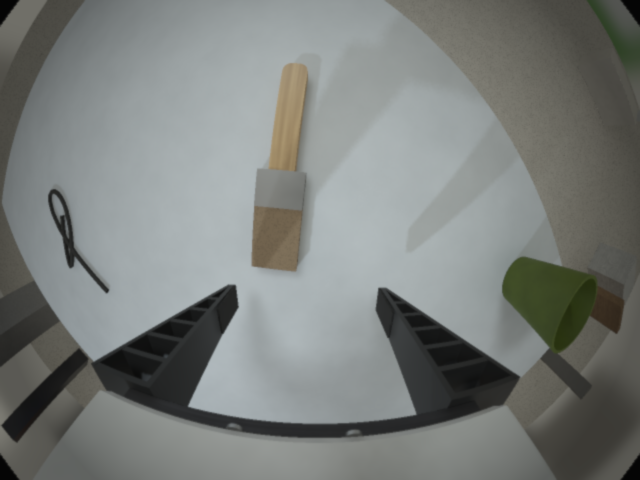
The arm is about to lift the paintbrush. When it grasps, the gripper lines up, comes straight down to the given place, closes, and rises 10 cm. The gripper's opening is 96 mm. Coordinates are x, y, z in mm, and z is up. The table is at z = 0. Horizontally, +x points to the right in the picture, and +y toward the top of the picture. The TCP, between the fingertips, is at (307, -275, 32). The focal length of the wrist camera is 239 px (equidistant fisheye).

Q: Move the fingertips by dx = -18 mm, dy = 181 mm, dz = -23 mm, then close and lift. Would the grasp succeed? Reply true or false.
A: false

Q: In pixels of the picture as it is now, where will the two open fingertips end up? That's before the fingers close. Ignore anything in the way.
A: (221, 54) and (347, 48)

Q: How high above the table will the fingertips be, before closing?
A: 9 mm
